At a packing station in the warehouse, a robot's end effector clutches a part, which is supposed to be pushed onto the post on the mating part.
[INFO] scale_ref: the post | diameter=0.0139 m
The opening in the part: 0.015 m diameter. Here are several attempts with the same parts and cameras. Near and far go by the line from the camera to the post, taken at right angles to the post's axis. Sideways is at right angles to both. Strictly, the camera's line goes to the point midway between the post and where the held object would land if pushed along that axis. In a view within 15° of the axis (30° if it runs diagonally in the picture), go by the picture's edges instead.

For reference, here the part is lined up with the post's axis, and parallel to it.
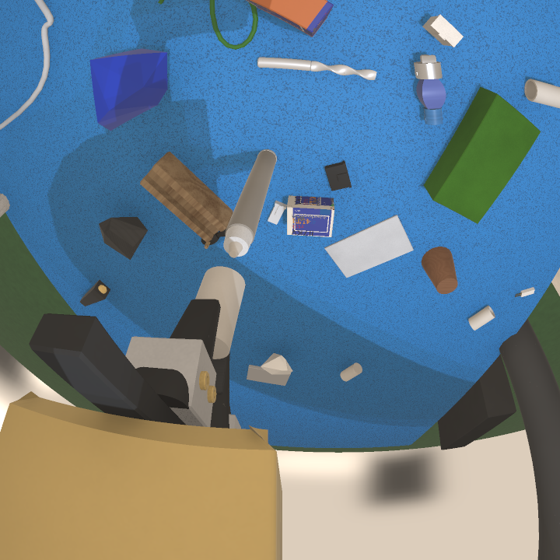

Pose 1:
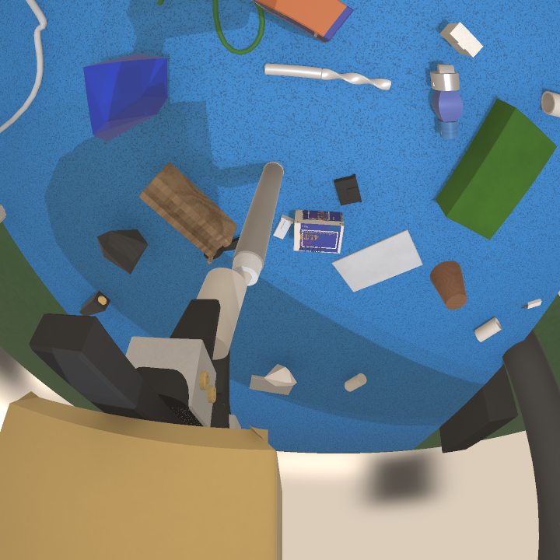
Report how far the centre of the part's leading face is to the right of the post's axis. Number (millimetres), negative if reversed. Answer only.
-6.9
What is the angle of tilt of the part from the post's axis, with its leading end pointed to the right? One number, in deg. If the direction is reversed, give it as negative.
+2
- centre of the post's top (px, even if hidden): (242, 285)
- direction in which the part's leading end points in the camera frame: [0.13, -0.68, 0.72]
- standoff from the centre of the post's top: 1.9 mm

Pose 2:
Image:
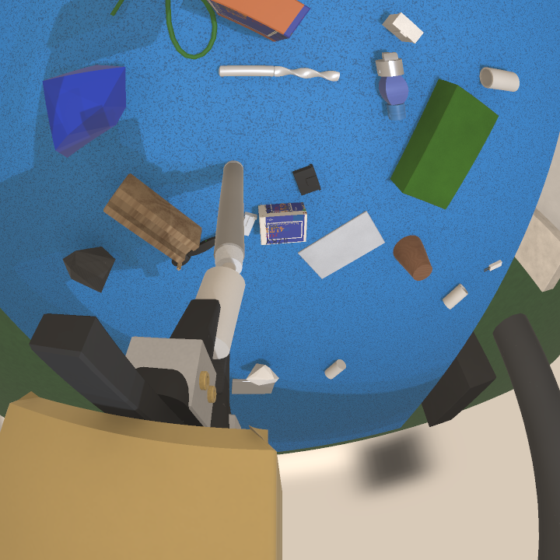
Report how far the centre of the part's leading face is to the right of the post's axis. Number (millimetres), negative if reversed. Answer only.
-1.7
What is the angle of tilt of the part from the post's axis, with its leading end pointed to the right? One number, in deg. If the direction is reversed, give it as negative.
+12
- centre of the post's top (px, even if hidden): (228, 276)
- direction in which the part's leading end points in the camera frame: [0.10, -0.71, 0.70]
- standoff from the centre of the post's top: 5.4 mm

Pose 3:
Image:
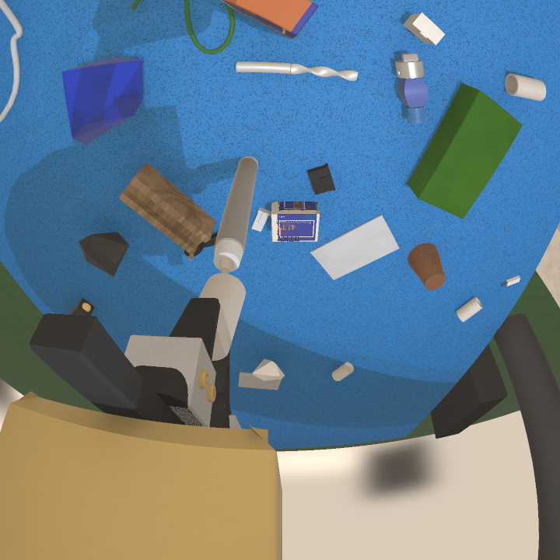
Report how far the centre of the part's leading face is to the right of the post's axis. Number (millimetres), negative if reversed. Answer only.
+1.9
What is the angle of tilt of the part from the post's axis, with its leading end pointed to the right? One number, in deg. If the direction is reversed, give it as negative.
+8
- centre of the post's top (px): (224, 270)
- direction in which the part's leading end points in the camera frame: [0.09, -0.56, 0.82]
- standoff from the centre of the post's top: 9.0 mm

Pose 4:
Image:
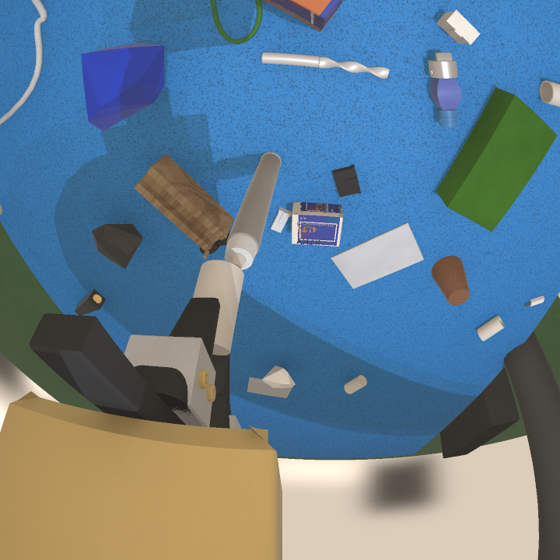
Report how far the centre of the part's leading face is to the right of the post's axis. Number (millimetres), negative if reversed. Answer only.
-4.7
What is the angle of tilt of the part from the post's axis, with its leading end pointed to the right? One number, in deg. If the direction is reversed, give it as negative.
-5
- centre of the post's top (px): (235, 267)
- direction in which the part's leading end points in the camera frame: [0.11, -0.87, 0.49]
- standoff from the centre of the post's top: 2.6 mm

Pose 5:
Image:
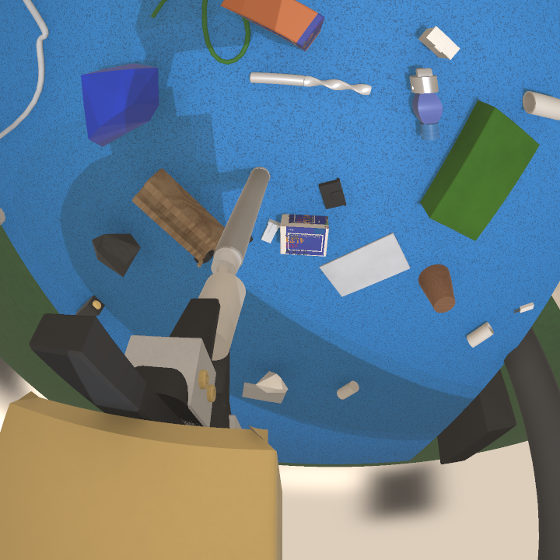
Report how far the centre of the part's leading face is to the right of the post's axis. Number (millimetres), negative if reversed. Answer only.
+3.7
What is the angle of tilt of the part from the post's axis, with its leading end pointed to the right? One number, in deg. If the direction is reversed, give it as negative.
+2
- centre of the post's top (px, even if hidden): (220, 278)
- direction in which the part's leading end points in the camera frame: [0.10, -0.58, 0.81]
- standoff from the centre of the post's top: 6.7 mm

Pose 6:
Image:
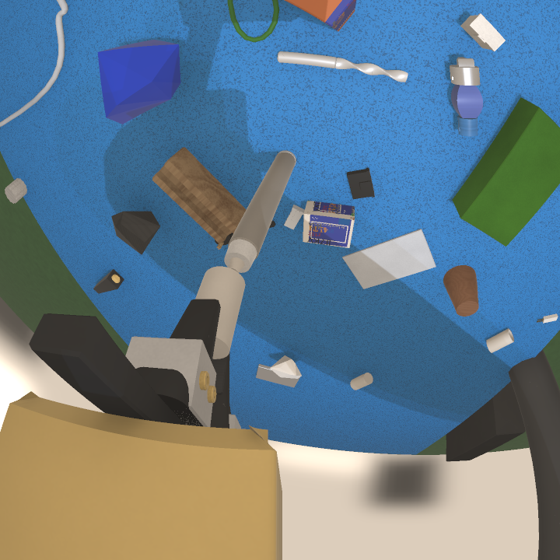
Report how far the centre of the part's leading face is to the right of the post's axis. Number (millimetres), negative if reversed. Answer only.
-1.7
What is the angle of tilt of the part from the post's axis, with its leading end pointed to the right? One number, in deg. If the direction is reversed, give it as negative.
-5
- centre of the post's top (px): (233, 271)
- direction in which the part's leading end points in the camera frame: [0.10, -0.71, 0.70]
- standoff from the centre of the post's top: 5.4 mm

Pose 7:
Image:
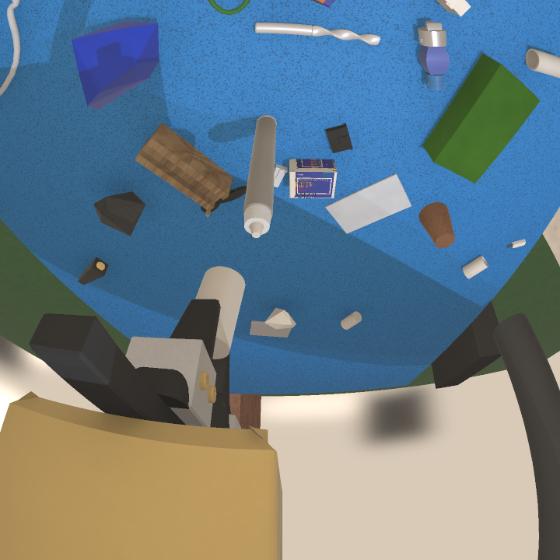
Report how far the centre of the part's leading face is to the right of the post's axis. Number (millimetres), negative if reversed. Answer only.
-12.0
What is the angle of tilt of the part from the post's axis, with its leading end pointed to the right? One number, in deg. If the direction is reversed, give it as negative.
+7
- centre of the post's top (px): (256, 235)
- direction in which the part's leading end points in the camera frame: [0.10, -0.71, 0.70]
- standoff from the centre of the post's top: 26.4 mm
